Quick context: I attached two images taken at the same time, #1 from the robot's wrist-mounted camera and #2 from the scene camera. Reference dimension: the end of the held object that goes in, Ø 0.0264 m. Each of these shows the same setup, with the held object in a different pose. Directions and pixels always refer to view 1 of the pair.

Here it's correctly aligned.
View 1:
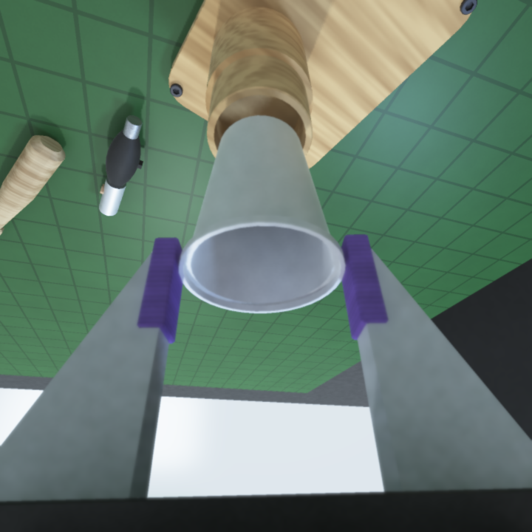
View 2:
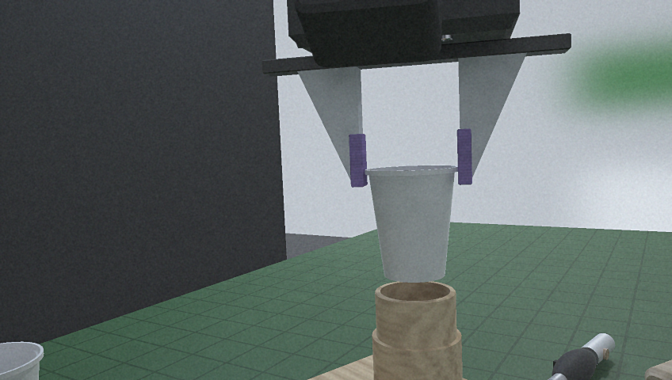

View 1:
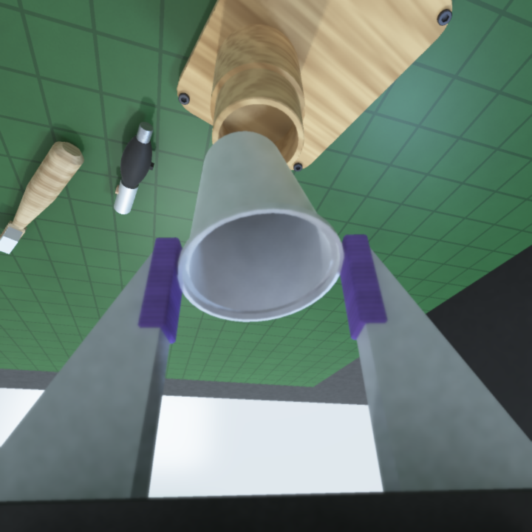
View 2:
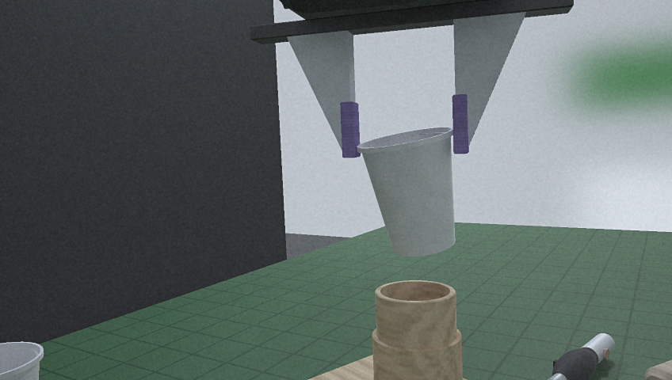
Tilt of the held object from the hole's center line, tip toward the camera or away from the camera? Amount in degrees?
8 degrees away
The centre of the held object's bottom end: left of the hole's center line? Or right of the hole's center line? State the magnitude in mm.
5.2 mm left
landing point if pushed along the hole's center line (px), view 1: (244, 131)

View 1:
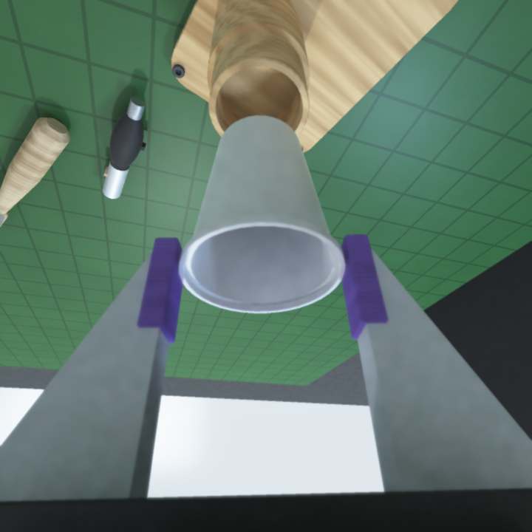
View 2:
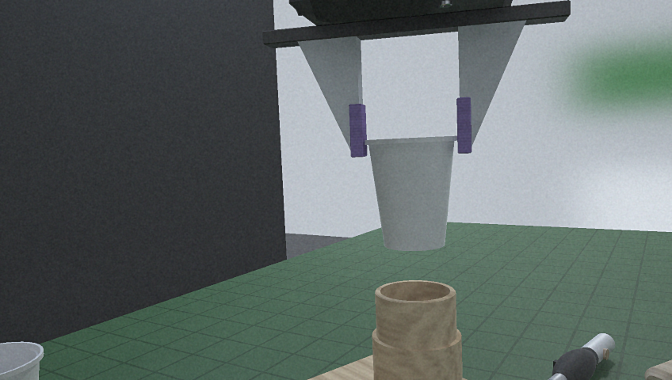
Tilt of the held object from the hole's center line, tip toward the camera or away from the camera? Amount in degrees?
0 degrees
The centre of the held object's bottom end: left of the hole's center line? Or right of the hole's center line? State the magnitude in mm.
0.2 mm left
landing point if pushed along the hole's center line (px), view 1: (259, 117)

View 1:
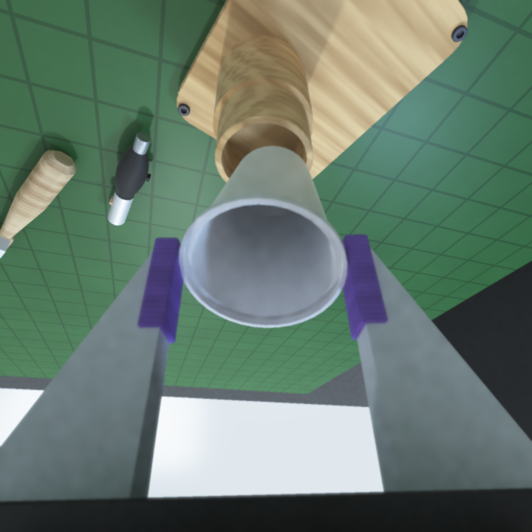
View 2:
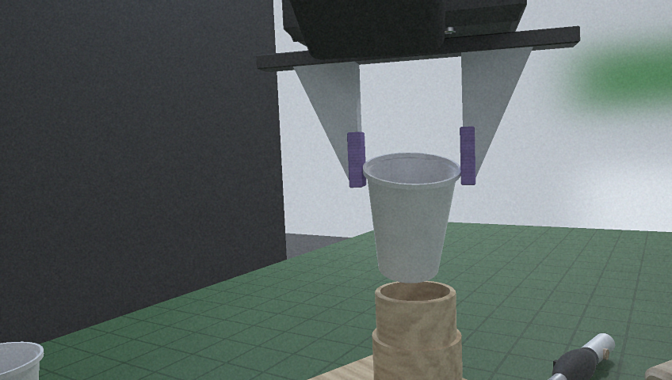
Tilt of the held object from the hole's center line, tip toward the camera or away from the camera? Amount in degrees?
16 degrees away
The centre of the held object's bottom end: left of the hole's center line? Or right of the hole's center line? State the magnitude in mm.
2.7 mm right
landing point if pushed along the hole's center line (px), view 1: (271, 164)

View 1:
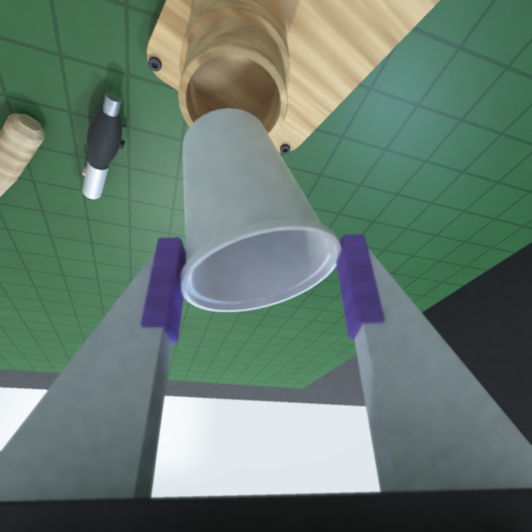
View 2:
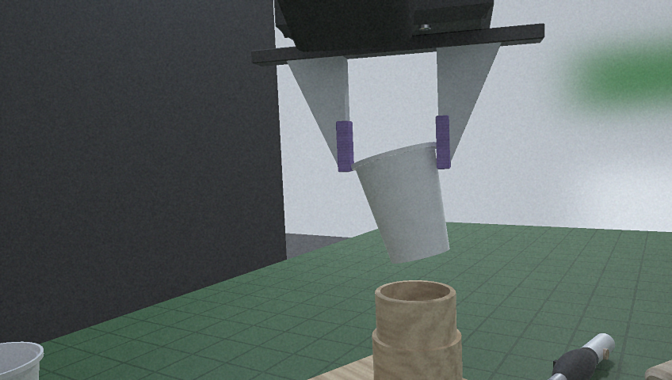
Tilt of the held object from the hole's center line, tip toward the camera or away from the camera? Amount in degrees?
3 degrees toward
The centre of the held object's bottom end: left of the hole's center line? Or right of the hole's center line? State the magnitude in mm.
1.7 mm left
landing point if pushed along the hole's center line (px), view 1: (227, 119)

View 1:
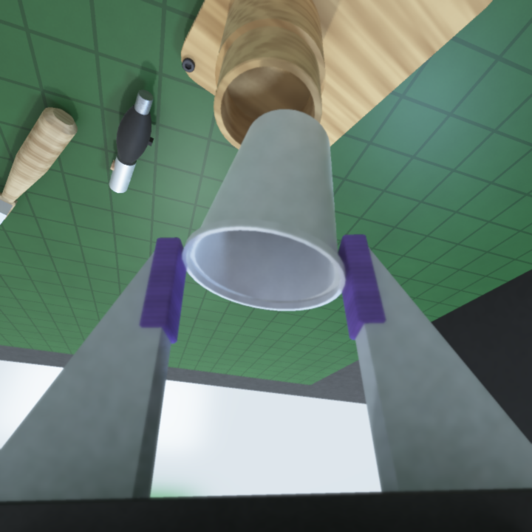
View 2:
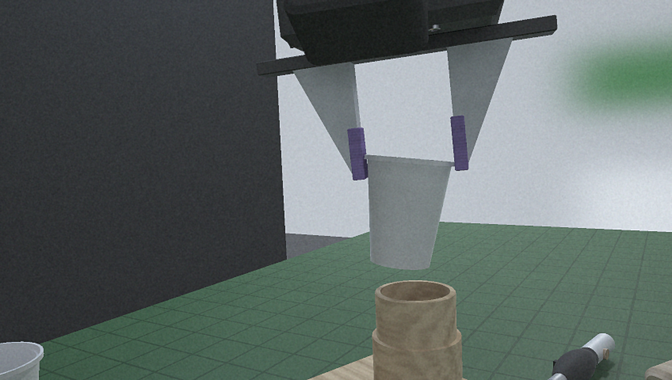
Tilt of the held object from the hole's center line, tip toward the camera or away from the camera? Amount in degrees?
3 degrees toward
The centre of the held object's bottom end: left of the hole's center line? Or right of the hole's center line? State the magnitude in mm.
6.8 mm right
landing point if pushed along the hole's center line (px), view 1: (287, 124)
